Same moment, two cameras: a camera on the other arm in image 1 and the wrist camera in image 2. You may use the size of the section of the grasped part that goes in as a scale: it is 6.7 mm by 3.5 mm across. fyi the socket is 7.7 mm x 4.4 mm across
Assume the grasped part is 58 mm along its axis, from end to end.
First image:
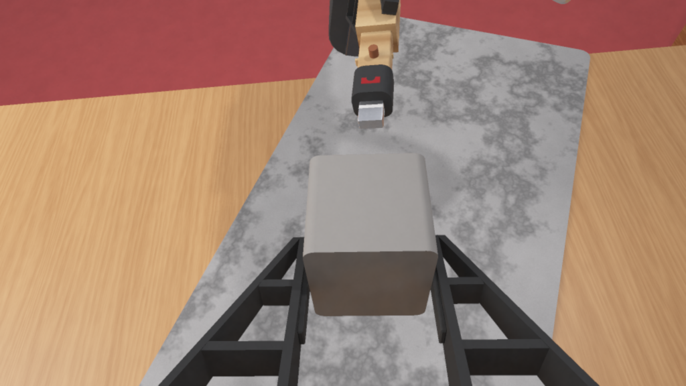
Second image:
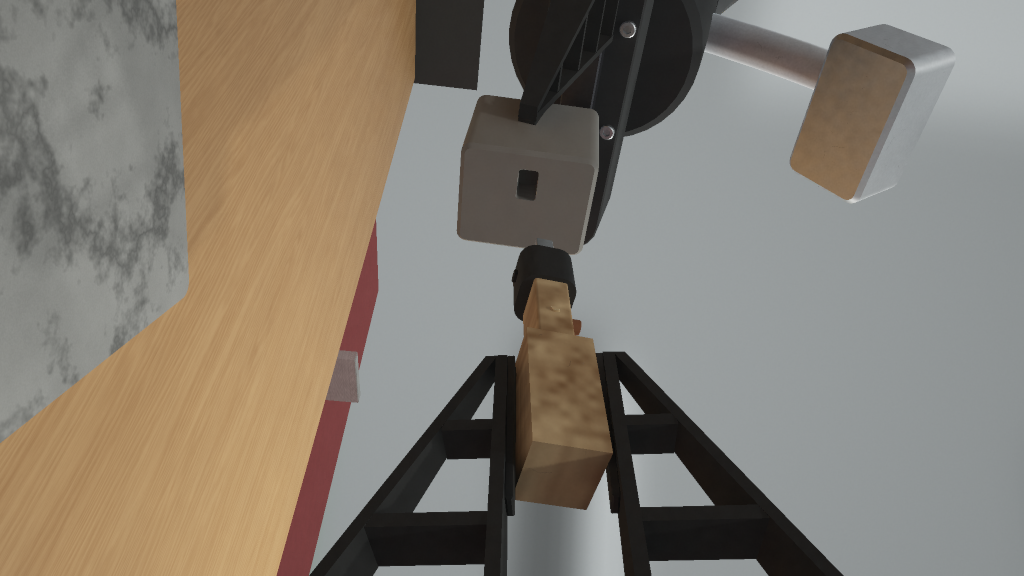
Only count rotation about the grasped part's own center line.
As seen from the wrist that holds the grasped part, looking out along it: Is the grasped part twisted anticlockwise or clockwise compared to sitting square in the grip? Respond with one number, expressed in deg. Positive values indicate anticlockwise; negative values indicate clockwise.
-17
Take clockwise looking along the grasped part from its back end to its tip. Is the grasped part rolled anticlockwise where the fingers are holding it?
no
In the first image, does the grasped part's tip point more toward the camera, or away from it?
toward
